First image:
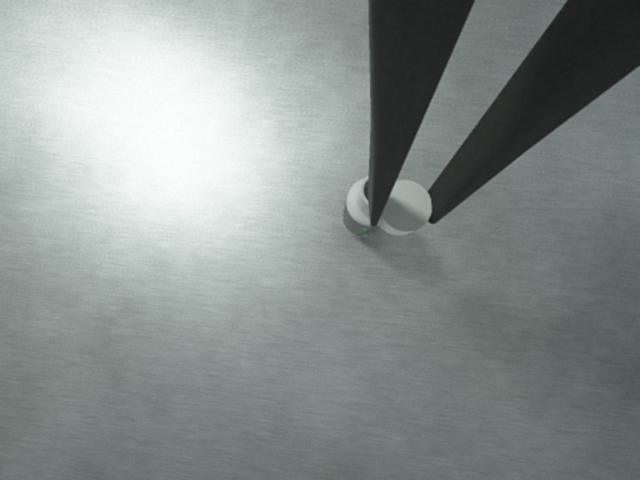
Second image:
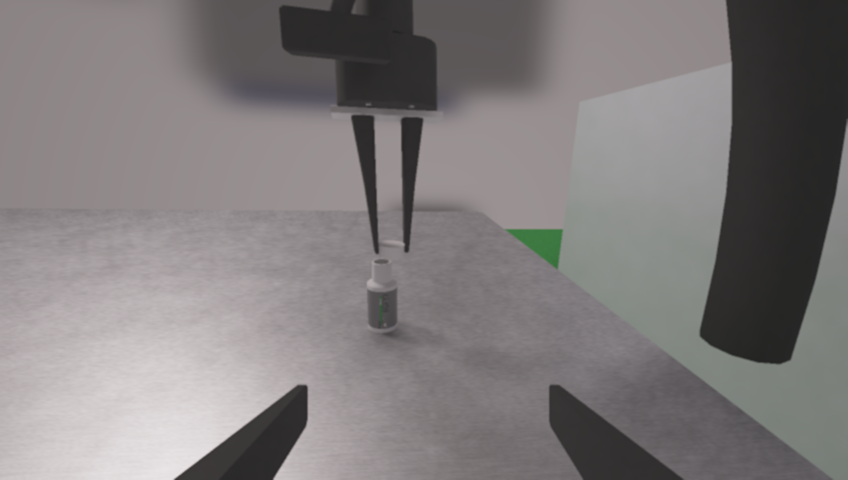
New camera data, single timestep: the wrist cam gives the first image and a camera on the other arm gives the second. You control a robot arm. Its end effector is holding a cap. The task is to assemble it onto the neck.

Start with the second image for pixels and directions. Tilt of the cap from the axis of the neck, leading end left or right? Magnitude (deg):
3 degrees left
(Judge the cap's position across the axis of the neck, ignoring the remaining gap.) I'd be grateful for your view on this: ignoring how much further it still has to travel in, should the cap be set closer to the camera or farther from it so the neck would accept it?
farther
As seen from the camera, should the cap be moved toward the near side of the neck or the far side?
far
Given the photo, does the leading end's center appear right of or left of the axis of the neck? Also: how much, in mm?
8 mm right
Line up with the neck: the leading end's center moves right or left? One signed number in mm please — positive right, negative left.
-8
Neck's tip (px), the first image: (378, 190)
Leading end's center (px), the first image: (398, 211)
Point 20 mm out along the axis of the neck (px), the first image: (386, 177)
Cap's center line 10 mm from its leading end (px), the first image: (404, 206)
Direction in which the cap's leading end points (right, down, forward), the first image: [-0.03, 0.12, 0.99]
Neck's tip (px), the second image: (381, 261)
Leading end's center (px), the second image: (390, 256)
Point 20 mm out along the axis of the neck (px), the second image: (381, 241)
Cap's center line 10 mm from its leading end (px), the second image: (391, 245)
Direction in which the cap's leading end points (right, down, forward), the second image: [-0.08, 0.96, 0.26]
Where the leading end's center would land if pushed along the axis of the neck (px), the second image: (391, 265)
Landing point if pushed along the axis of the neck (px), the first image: (393, 215)
